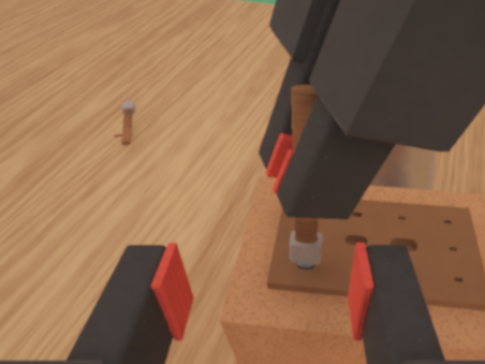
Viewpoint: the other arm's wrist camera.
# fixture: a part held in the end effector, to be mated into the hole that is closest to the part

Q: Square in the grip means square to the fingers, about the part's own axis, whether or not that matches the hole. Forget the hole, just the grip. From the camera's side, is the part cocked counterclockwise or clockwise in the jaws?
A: clockwise

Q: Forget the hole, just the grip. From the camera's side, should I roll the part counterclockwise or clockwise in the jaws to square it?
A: counterclockwise
